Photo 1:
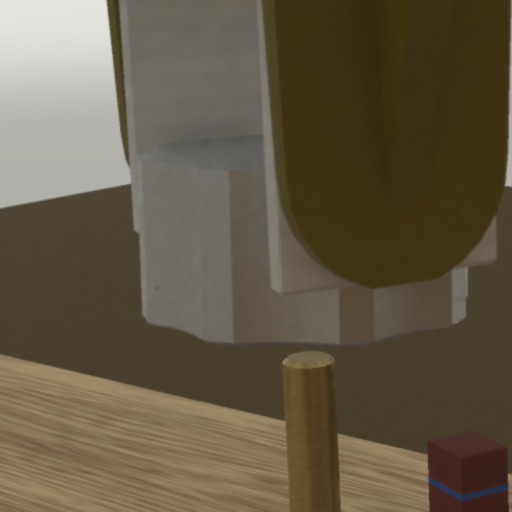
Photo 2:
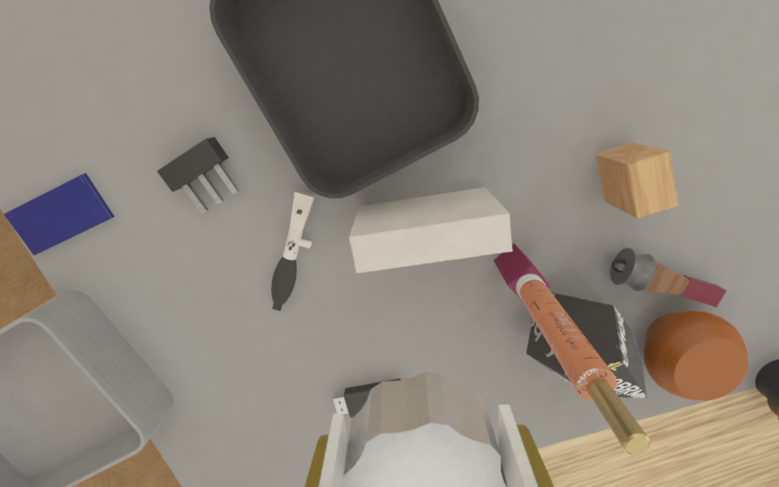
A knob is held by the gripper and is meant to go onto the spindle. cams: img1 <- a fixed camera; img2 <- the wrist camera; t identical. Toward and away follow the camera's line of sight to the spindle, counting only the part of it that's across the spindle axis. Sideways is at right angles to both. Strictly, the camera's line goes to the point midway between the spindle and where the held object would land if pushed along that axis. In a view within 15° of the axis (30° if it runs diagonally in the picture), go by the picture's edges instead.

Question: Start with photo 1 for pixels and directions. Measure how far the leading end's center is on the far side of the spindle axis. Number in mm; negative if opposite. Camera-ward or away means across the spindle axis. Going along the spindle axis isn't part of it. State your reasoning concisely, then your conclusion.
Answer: Photo 1: leading end at x=308, y=307, spindle at x=308, y=356
Photo 2: leading end at x=421, y=431, spindle at x=637, y=446
Let g be the gap along the axis, d the offset away from photo 1's camera, and s the offset to the right in photo 1
s ≈ 0.3 mm
In photo 1 it looks 5.1 mm out along the axis: 0.96 g + 0.27 d = 5.1
In photo 2 it looks -40.2 mm across the axis (right is positive): 0.54 d - 0.84 s = -40.2
Solving: g = 26.1 mm, d = -74.0 mm
Final answer: -74.0

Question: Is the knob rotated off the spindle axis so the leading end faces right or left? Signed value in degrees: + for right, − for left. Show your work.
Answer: Leading end at x=308, y=307
10 mm back along its center line: x=306, y=213
If it were straight, that would be at x=304, y=213
The difference has a component of 2.5 px right
At about 9.65 px/mm, that's 2.5 / 9.65 = 0.3 mm
Its back end leans asin(0.3 / 10) = 2° that way, so its leading end points left
Final answer: -2

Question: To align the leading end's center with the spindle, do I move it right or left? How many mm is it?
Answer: Left, 0.3 mm

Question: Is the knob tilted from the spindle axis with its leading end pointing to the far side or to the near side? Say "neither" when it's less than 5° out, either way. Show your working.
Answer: If it were straight, the knob would be seen about 76° from end-on
It's seen about 77° from end-on
Its back end leans 77 - 76 = 1° to the far side, so its leading end points to the near side
Final answer: neither
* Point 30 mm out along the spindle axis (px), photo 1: x=299, y=168
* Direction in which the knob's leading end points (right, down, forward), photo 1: [0.01, 0.99, 0.15]
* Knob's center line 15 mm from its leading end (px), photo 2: x=425, y=484
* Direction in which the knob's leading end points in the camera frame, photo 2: [0.01, -0.34, 0.94]
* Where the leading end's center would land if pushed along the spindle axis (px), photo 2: x=417, y=369

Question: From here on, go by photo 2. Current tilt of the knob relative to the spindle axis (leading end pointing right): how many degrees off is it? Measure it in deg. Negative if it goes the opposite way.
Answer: 0
